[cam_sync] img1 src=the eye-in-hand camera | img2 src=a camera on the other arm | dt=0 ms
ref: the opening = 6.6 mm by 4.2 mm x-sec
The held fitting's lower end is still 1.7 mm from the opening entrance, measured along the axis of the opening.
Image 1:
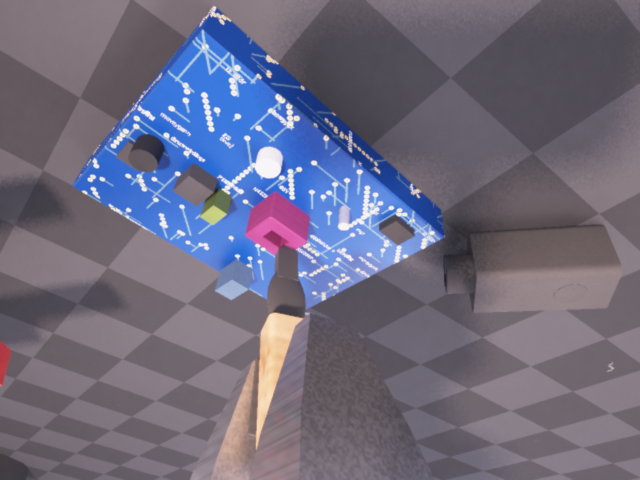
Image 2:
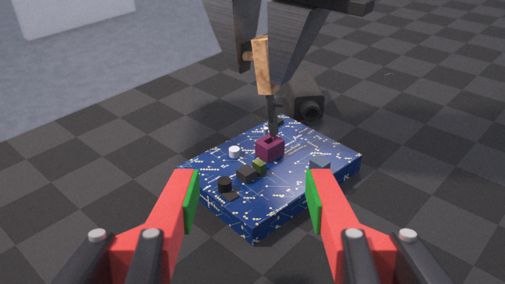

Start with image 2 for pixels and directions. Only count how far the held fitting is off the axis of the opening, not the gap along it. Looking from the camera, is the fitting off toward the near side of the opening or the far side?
Far side
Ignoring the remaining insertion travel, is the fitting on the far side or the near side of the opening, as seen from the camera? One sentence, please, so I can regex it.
It is on the far side.
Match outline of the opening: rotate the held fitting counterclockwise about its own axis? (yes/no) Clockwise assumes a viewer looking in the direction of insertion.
no
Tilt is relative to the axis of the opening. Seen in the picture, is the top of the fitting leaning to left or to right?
left
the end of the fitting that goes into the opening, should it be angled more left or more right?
left
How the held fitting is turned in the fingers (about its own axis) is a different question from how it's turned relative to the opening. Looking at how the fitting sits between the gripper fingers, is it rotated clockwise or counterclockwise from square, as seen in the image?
Counterclockwise
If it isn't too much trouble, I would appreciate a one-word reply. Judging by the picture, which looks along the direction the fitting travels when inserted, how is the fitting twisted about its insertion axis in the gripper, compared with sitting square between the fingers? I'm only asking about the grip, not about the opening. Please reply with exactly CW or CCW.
CCW
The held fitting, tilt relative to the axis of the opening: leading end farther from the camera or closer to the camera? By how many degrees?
closer, 7 deg
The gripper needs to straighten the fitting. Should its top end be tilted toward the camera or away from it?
toward
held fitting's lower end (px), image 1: (286, 250)
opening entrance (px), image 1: (275, 239)
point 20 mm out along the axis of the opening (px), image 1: (265, 296)
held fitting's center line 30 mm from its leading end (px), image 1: (286, 333)
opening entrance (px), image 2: (269, 140)
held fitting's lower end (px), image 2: (274, 135)
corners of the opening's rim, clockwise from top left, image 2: (263, 141), (271, 136), (276, 139), (268, 143)
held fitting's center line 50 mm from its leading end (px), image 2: (264, 54)
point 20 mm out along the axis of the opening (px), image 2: (270, 111)
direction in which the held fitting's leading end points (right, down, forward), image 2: [0.14, 0.88, 0.45]
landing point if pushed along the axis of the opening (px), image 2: (274, 137)
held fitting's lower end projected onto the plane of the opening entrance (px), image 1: (286, 246)
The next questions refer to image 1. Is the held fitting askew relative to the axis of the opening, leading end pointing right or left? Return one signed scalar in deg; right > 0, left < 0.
-6
